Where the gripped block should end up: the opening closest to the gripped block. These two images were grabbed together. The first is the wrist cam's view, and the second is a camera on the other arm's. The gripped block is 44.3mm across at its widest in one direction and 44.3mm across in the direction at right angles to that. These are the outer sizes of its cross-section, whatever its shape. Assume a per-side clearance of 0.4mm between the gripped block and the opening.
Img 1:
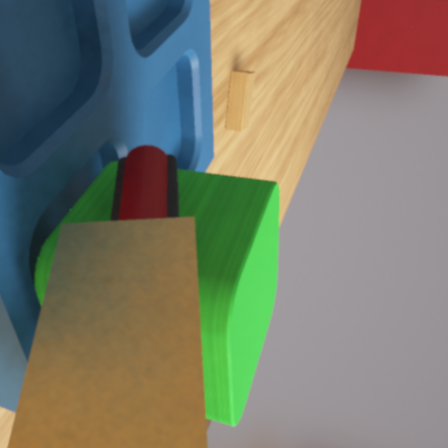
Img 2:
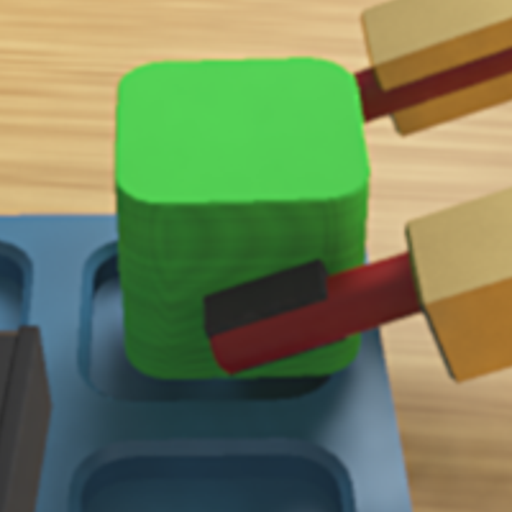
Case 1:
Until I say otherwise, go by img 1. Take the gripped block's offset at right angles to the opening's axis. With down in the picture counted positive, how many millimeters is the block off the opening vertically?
5.0 mm
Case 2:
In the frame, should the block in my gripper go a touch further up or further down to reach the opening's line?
up
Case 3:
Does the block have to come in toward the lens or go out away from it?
out
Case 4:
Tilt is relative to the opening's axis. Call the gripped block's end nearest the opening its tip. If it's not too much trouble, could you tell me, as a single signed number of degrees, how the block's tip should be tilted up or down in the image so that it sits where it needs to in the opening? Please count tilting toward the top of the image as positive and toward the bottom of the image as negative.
+2°
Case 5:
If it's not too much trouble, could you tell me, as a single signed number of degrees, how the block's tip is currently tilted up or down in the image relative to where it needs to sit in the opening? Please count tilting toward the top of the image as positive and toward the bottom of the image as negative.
-2°
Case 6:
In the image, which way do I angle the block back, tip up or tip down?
Tip up
